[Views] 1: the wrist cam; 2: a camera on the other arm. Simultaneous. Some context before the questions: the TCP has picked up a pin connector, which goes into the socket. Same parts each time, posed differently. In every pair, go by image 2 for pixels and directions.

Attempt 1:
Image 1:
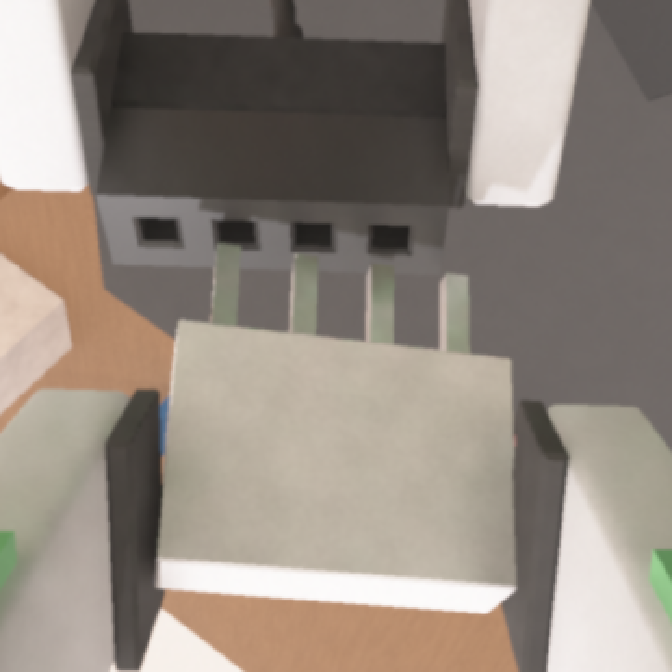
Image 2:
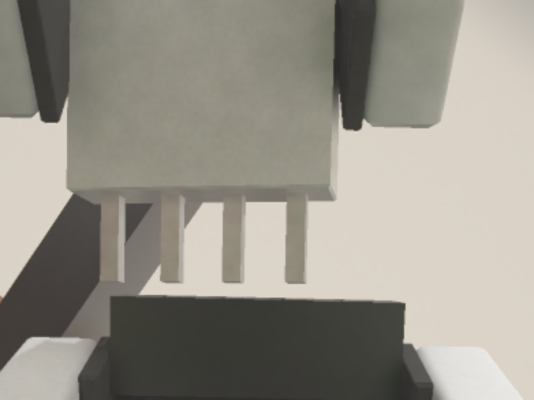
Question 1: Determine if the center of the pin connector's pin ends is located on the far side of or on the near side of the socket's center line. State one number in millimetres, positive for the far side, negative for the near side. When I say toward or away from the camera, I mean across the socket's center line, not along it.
2.4
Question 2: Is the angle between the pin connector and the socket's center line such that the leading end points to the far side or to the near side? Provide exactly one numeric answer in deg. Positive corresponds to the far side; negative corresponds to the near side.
-6.1
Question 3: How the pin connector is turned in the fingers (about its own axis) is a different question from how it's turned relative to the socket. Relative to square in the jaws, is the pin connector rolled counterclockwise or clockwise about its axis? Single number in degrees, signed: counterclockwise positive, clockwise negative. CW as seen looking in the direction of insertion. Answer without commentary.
-10.3
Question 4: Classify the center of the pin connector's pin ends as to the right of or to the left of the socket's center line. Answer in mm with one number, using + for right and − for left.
-7.1
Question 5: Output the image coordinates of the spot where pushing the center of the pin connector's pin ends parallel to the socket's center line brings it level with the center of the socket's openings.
(202, 296)

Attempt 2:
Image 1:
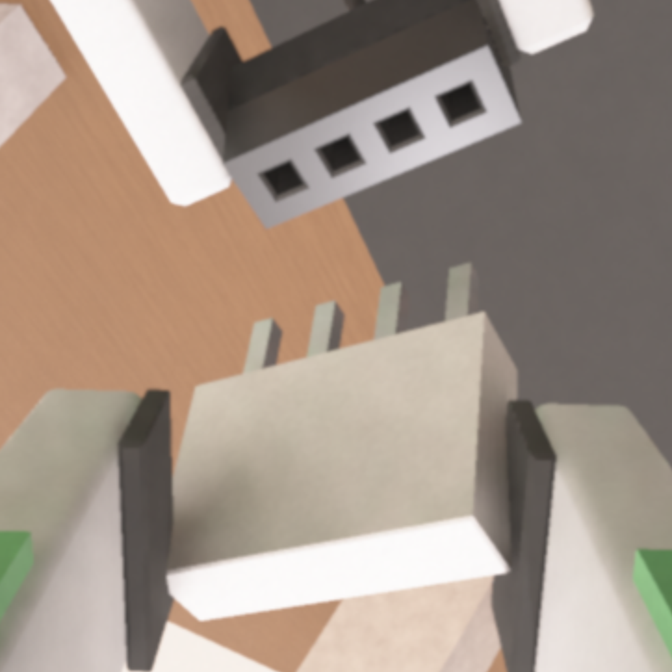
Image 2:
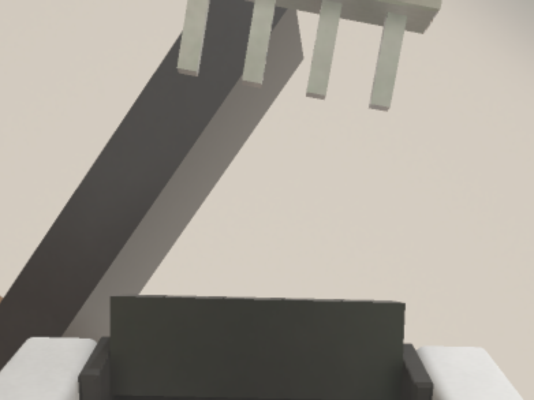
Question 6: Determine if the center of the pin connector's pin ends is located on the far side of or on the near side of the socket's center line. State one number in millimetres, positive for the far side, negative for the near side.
2.3
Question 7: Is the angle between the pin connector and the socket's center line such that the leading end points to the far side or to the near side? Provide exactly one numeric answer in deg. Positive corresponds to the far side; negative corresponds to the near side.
-1.4
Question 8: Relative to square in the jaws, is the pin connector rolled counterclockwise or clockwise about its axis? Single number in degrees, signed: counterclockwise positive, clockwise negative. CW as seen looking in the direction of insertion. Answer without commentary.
28.4
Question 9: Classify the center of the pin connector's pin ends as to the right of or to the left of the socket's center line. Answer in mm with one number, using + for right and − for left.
2.6
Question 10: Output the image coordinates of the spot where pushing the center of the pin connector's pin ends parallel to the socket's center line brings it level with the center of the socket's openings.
(278, 298)

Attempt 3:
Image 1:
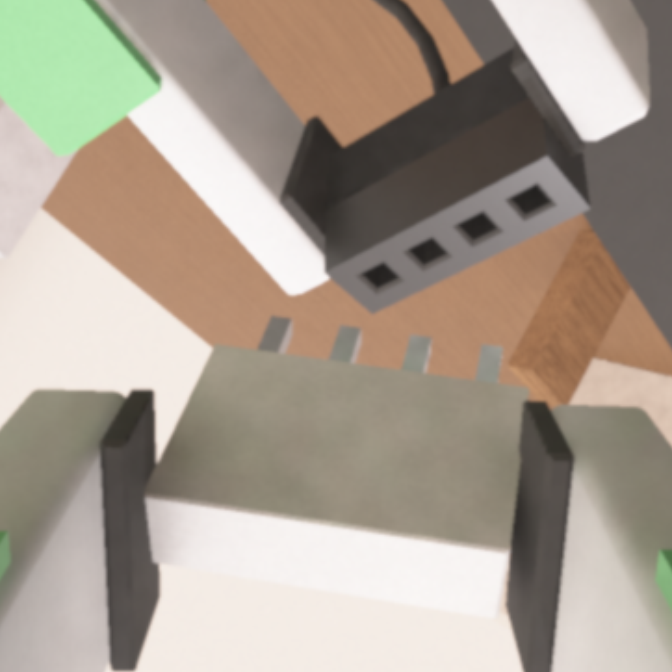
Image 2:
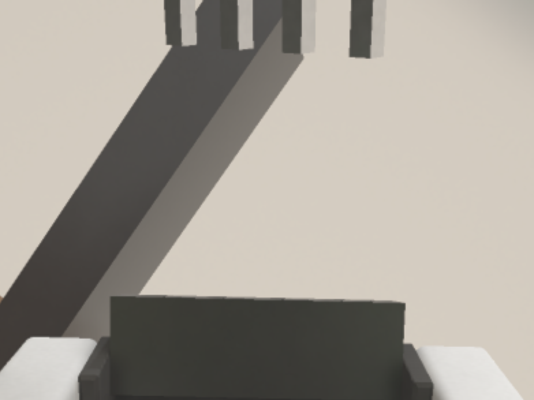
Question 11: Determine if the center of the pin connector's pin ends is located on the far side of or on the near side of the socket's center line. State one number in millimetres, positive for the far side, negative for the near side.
-14.7
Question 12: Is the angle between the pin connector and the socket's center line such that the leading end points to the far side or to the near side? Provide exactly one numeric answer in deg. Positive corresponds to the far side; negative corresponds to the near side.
19.0
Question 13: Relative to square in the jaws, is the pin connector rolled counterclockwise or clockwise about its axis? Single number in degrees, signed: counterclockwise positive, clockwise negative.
0.0
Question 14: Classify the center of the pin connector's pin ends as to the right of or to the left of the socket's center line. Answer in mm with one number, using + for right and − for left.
0.4
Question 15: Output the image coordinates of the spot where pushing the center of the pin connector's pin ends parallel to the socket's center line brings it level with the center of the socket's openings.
(261, 301)
